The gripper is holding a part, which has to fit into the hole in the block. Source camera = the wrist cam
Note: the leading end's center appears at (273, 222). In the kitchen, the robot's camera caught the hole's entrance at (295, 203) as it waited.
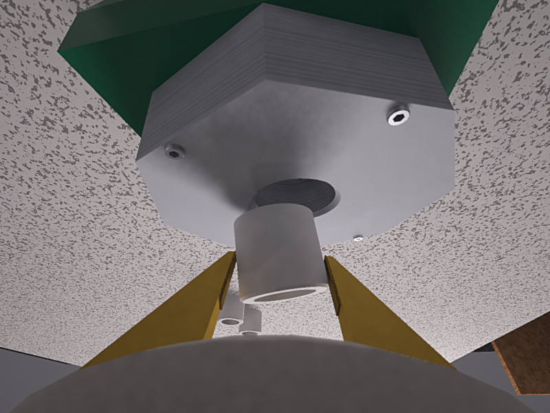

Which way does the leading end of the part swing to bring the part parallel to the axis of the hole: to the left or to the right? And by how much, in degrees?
6 deg right

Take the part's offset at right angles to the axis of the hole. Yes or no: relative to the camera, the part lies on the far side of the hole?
Yes

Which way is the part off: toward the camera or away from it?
Away from the camera, 2.9 mm.
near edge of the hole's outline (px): (295, 181)
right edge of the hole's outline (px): (335, 200)
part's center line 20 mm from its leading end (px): (280, 267)
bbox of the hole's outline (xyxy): [255, 181, 335, 219]
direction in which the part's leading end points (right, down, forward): [-0.15, -0.89, 0.43]
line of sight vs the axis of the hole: 63 deg
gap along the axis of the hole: 7.1 mm
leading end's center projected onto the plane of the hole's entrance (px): (273, 207)
